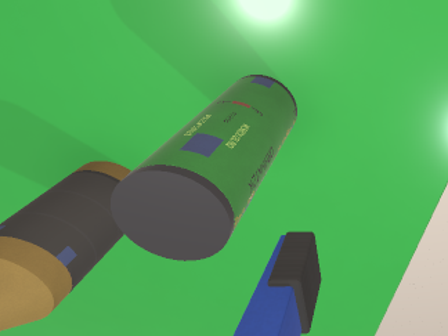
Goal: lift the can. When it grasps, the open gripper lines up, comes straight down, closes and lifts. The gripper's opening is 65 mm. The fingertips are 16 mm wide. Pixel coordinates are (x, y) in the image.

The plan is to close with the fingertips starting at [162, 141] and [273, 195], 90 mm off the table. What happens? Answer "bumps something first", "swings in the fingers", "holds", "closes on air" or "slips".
holds
